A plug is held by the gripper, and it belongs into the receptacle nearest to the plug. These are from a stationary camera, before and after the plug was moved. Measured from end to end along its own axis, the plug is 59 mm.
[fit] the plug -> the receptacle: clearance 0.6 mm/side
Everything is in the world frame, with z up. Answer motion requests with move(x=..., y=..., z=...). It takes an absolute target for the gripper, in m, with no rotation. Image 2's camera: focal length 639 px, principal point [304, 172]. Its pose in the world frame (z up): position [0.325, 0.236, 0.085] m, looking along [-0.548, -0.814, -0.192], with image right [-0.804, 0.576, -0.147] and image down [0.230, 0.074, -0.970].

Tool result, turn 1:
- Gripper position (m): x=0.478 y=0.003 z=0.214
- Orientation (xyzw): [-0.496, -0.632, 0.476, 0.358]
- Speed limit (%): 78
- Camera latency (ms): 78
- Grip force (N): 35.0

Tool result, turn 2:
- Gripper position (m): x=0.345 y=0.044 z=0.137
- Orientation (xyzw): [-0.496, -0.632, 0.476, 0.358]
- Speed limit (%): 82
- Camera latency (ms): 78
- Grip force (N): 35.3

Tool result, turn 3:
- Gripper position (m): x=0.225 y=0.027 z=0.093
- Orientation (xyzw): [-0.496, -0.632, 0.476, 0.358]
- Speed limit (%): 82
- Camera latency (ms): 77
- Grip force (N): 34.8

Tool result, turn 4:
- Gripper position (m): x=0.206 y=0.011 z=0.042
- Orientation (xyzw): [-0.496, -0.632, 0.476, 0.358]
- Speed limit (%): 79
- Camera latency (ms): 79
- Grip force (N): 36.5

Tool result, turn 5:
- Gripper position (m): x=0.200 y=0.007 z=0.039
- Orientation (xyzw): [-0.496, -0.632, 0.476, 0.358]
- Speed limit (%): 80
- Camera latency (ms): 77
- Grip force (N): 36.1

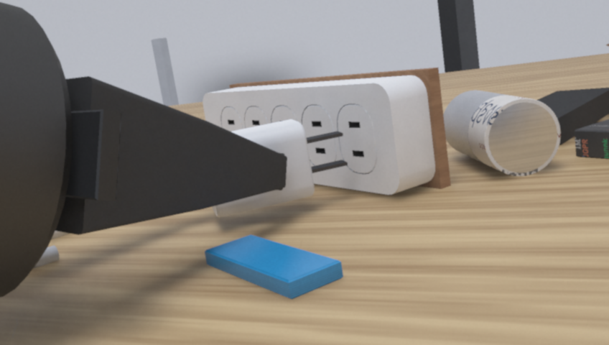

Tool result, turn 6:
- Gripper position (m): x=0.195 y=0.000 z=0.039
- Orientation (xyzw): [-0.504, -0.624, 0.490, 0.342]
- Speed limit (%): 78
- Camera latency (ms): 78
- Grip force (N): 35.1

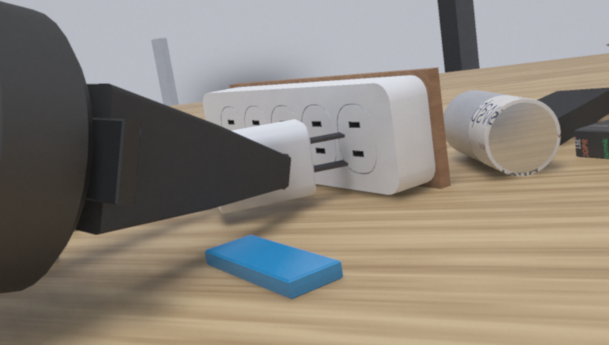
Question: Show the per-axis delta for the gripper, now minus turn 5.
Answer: x=-0.005 y=-0.007 z=0.000
